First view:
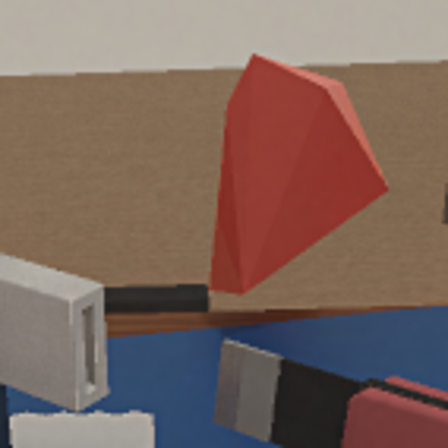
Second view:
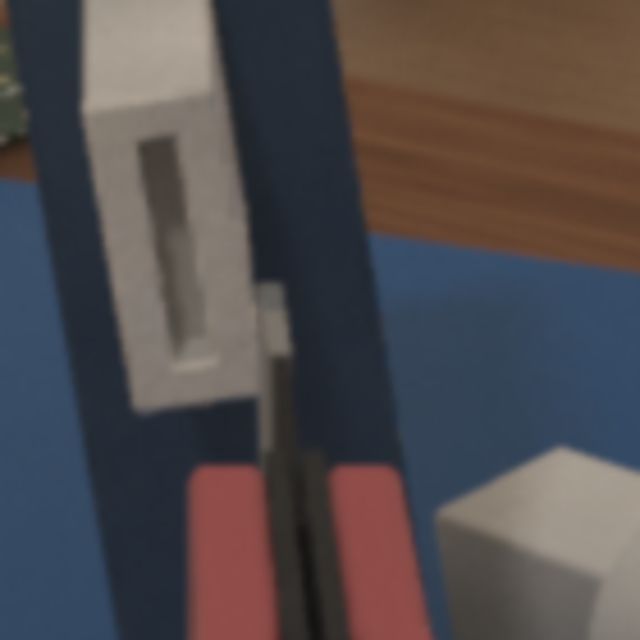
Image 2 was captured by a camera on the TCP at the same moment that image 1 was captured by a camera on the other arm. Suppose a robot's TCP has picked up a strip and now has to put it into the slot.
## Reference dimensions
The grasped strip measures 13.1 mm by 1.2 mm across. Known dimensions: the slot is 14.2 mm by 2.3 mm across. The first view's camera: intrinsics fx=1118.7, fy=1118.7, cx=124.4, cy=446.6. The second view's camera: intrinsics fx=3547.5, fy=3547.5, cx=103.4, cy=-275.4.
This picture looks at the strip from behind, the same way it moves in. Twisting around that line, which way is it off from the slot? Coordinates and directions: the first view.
Clockwise.
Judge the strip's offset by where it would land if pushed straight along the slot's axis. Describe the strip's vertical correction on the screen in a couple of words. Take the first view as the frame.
Move it down
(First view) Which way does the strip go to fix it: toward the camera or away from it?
Toward the camera, 4.3 mm.
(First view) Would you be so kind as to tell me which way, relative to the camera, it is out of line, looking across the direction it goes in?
Away from the camera
